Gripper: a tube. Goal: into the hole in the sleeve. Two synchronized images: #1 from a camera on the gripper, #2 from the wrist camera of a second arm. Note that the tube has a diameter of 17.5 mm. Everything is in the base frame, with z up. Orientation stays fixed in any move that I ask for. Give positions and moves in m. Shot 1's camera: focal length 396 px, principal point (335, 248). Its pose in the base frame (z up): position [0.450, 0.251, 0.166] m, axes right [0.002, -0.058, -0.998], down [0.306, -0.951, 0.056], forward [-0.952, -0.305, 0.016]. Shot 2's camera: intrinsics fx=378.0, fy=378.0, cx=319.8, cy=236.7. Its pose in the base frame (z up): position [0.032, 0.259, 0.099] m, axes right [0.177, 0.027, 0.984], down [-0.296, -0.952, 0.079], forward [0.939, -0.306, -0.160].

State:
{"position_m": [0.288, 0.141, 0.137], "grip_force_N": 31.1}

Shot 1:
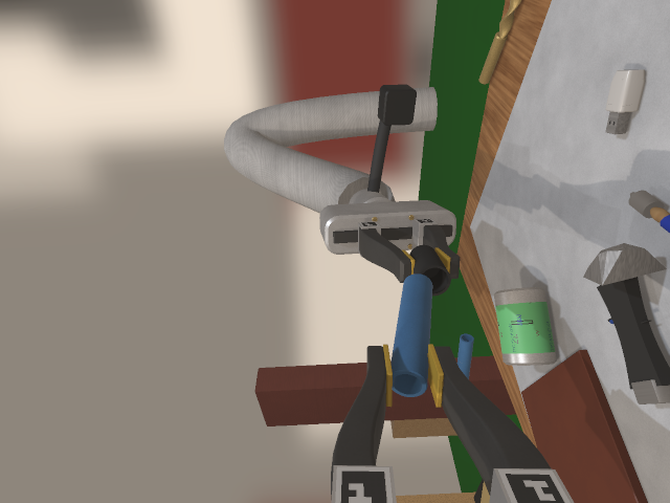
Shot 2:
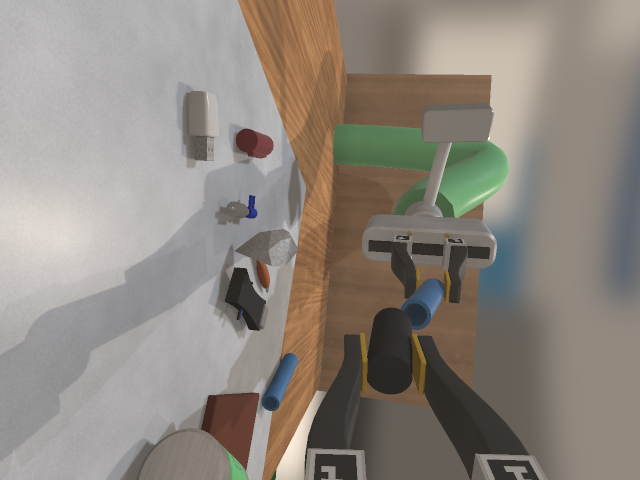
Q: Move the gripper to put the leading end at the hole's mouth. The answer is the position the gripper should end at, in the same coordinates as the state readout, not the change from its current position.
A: [0.277, 0.139, 0.124]
